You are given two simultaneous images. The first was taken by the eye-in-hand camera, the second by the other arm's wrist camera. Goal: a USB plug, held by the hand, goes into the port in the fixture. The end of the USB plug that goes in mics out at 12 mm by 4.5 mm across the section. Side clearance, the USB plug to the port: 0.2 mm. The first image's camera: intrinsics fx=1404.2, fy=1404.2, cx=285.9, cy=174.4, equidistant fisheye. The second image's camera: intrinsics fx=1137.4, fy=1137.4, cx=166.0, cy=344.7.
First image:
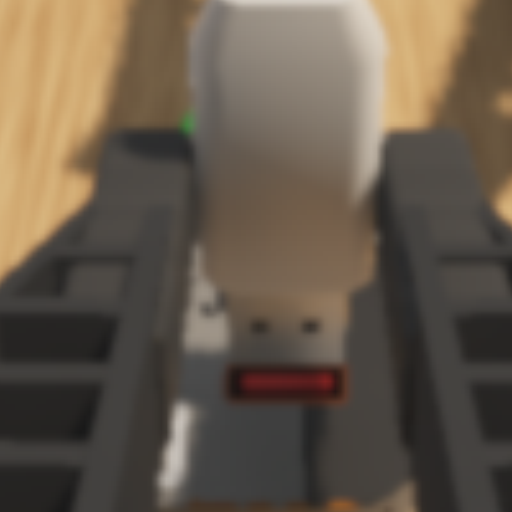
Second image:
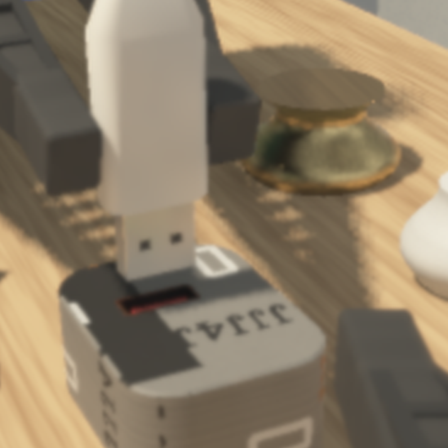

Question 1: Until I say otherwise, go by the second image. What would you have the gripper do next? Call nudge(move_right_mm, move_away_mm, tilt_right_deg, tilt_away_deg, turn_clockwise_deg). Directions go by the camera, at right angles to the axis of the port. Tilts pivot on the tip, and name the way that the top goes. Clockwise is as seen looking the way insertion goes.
nudge(0.0, -0.2, 0, 0, 0)

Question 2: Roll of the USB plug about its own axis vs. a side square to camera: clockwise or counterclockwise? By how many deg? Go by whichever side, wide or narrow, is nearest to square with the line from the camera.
21.1° counterclockwise
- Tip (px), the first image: (285, 348)
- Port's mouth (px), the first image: (286, 382)
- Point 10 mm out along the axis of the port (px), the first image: (286, 319)
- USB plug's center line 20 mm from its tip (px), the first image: (286, 206)
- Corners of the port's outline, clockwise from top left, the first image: (229, 365), (343, 365), (344, 400), (227, 400)
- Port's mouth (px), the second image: (158, 299)
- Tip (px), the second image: (156, 268)
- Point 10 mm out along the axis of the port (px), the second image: (155, 244)
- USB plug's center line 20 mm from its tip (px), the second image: (151, 151)
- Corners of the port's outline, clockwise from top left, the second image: (117, 301), (187, 284), (199, 297), (128, 314)
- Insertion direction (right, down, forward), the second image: [0.04, 0.85, 0.52]
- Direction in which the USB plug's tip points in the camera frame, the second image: [0.04, 0.85, 0.52]
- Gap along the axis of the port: 6 mm
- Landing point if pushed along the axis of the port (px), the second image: (158, 298)
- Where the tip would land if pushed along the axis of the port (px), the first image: (285, 384)

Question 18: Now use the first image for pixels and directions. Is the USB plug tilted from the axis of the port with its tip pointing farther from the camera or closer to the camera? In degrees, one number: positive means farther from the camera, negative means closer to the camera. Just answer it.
0.0
